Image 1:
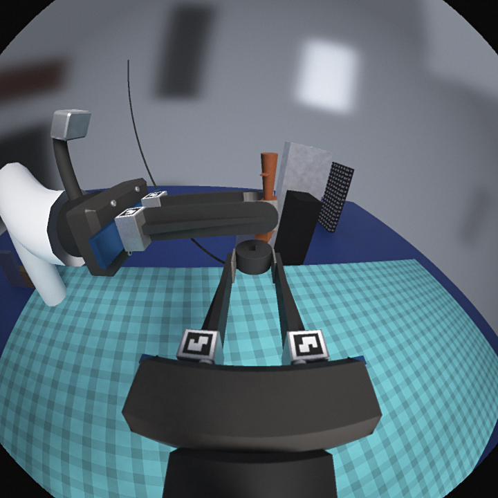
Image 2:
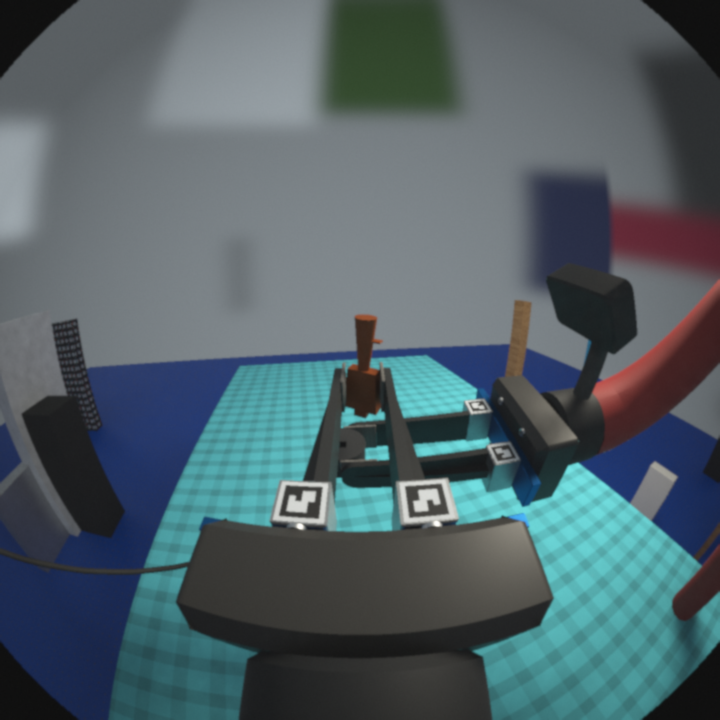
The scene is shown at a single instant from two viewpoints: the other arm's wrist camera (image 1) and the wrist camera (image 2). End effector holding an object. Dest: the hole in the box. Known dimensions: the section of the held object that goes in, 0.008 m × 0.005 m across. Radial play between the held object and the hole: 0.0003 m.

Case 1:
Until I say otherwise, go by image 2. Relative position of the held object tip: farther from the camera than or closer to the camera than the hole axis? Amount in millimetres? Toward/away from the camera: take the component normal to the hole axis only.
farther, 9.5 mm

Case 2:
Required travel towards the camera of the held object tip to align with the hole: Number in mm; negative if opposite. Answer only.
+9.5

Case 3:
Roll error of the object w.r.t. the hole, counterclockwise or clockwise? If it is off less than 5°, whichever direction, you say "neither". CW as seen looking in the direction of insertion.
clockwise

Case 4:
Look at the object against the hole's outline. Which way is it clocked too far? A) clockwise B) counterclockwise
A

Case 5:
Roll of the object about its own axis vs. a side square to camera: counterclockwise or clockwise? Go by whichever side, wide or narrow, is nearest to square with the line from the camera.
clockwise

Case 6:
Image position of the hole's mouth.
(339, 444)

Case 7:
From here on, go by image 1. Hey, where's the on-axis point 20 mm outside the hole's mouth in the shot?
(251, 225)

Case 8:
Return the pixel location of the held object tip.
(266, 240)

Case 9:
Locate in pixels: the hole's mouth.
(251, 247)

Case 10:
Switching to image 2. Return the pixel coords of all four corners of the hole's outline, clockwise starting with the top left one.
(332, 441), (346, 441), (346, 447), (332, 447)

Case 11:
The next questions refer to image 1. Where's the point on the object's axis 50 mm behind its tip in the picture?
(268, 171)

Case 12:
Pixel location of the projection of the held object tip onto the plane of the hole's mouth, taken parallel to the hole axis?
(265, 257)

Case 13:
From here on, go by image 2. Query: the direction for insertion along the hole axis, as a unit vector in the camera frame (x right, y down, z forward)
[0.01, 0.90, 0.43]

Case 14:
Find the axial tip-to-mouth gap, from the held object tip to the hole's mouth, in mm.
15.0 mm

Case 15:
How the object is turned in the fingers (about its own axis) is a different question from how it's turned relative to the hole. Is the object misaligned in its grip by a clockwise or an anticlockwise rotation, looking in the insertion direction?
Clockwise

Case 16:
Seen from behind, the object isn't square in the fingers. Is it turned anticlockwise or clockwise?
clockwise

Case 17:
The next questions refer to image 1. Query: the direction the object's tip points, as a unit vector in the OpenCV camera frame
[0.00, 0.83, 0.56]

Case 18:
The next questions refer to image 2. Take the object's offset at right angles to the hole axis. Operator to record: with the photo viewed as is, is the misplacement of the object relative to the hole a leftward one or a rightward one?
Rightward

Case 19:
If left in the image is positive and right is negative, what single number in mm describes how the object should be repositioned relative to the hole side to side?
+14.4 mm

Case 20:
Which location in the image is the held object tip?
(361, 415)

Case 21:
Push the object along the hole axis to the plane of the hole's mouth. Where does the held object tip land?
(361, 433)

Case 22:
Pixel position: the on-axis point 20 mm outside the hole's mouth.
(337, 418)

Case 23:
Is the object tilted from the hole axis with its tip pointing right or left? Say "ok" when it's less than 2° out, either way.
left

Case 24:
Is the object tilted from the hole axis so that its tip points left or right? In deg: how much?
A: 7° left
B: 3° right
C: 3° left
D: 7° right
C
